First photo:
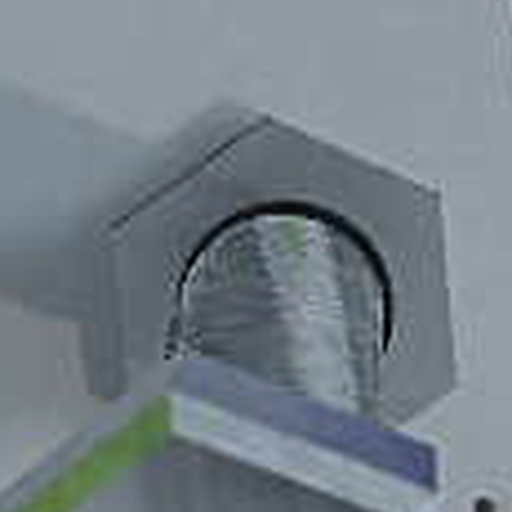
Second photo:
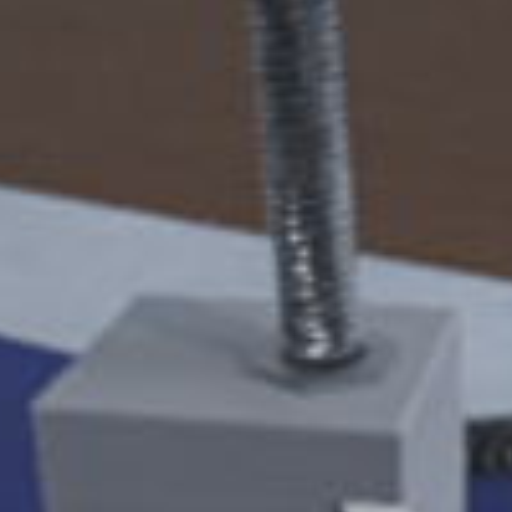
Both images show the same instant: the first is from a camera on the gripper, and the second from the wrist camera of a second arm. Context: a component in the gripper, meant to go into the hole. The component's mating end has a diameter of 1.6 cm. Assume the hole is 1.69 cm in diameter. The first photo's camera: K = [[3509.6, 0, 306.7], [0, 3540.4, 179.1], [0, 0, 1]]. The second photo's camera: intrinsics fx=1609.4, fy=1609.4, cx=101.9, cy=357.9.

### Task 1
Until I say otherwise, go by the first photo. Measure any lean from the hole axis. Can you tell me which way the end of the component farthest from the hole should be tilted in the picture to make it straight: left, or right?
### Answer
Right

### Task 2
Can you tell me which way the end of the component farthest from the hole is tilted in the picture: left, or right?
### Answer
Left
